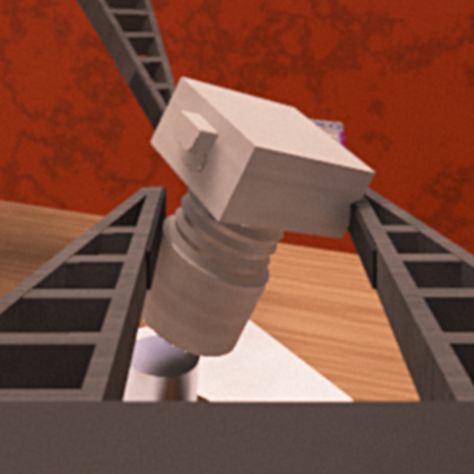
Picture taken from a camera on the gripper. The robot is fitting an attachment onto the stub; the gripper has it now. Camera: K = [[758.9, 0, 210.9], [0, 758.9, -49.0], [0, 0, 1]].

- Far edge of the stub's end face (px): (164, 335)
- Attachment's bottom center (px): (183, 315)
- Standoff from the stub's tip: 6.0 mm
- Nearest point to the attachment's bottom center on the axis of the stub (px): (165, 323)
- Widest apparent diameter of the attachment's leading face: 119 px
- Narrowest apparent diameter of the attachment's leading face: 60 px
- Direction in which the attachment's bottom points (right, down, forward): [-0.43, 0.90, 0.07]
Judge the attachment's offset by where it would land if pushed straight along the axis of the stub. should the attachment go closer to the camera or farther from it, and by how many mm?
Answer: closer to the camera, 3.6 mm
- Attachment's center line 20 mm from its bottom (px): (227, 225)
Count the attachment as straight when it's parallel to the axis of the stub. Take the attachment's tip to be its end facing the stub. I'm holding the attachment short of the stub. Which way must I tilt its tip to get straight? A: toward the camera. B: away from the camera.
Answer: A
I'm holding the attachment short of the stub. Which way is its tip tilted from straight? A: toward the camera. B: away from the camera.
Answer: B
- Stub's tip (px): (162, 355)
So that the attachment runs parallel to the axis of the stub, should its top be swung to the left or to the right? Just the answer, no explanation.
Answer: Left
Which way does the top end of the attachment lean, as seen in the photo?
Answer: Right
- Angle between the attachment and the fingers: 87°
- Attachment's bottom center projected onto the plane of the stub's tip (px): (181, 346)
